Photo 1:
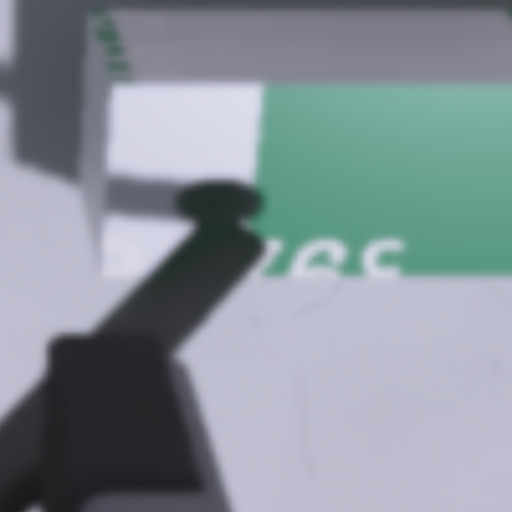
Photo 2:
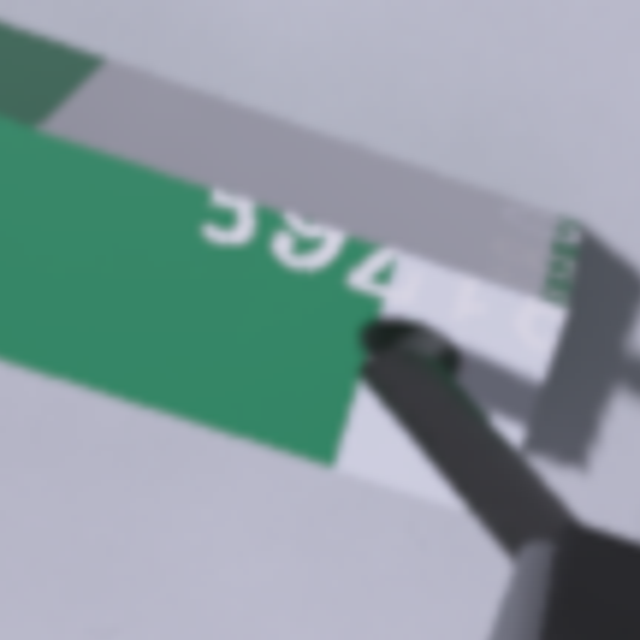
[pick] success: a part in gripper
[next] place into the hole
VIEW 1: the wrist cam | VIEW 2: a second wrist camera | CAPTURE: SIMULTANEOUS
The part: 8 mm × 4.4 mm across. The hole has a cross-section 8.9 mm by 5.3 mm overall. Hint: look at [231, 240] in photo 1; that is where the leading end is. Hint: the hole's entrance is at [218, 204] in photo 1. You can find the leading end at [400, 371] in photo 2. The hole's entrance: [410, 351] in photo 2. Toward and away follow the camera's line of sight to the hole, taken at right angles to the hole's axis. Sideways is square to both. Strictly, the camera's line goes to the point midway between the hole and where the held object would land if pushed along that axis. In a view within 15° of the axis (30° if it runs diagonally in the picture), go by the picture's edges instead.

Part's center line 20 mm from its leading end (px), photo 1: [153, 321]
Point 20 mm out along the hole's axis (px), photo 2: [380, 438]
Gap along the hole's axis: 7.4 mm
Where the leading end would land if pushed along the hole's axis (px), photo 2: [411, 342]
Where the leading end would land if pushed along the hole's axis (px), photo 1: [219, 212]
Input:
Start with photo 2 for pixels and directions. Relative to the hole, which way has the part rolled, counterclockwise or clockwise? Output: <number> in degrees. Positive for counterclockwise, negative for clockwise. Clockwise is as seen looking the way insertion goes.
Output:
0.0
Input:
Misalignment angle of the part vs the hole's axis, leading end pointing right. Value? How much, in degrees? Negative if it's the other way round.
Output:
-29.3
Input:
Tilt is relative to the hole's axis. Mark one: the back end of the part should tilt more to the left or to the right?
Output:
left
